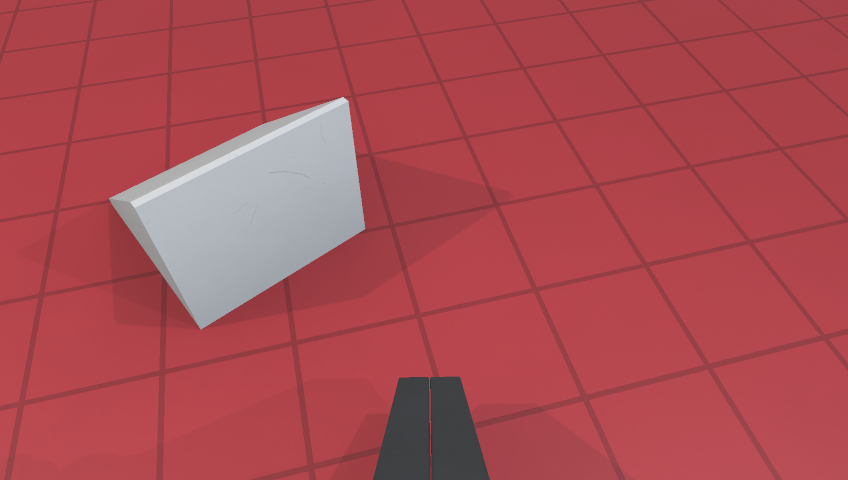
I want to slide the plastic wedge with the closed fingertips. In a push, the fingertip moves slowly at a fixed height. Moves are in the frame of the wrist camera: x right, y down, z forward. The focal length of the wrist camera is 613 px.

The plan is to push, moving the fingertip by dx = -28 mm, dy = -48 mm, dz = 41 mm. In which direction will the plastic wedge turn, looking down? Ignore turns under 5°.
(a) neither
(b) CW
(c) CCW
c

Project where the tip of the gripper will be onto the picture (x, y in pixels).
[320, 186]

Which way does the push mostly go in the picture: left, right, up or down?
up

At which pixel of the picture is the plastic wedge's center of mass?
[237, 195]

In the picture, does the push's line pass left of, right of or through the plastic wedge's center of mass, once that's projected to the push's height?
Right of it
